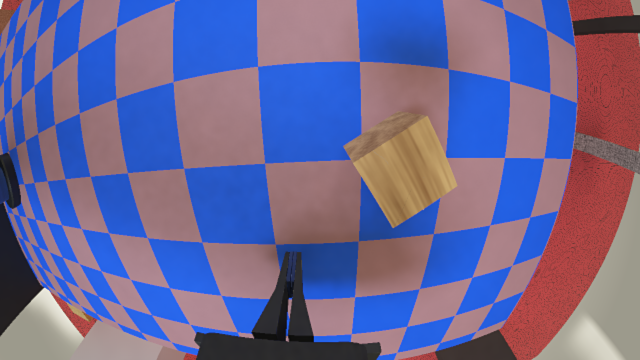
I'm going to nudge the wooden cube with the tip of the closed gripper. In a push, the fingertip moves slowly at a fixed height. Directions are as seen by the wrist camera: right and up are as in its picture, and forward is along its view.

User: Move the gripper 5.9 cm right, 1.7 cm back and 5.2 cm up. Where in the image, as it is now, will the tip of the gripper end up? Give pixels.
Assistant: (392, 181)

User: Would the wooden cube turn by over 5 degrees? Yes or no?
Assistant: Yes

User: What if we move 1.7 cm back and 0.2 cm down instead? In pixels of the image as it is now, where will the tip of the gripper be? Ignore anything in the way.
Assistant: (291, 273)

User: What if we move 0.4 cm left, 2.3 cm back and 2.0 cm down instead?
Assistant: (285, 303)

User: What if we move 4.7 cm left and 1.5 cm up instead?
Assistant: (226, 235)
